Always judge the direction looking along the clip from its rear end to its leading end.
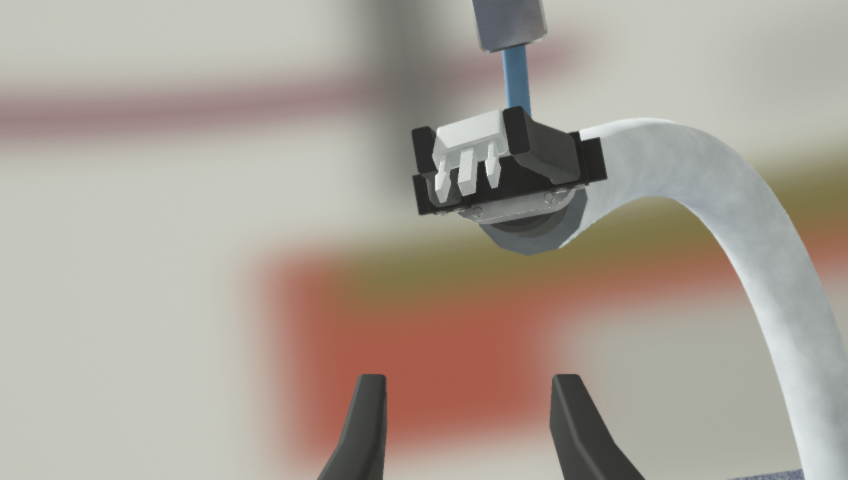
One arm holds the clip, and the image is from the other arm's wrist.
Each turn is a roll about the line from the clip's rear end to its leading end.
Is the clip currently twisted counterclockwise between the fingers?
no
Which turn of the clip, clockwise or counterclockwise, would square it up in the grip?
counterclockwise
